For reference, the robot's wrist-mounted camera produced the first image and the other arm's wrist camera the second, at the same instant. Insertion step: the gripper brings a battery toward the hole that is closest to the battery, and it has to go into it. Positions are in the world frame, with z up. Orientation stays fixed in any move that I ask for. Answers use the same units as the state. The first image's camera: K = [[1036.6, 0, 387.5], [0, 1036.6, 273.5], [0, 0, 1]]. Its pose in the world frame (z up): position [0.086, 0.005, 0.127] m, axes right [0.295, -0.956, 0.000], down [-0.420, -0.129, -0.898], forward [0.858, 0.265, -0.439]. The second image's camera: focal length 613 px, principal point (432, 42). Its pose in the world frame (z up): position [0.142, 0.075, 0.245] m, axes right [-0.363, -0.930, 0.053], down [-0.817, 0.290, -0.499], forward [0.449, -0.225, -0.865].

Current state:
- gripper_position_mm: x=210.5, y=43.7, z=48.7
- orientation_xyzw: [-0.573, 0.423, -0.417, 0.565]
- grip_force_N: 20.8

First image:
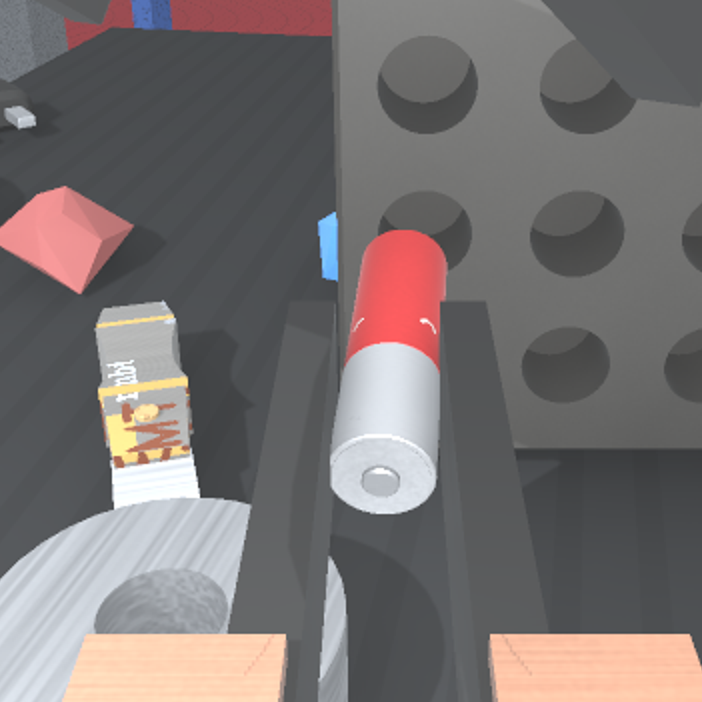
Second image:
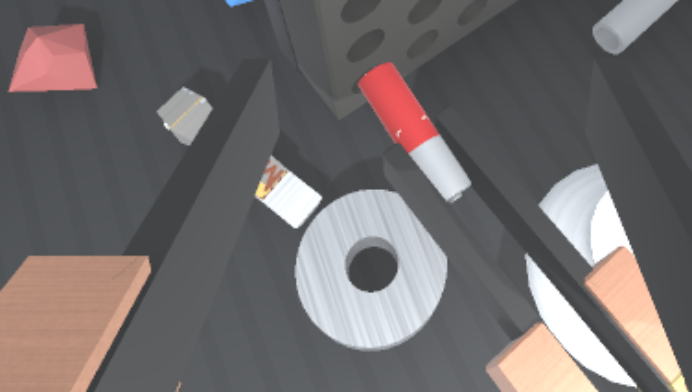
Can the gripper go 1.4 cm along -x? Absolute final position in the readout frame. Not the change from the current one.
x=196.5, y=43.7, z=48.7
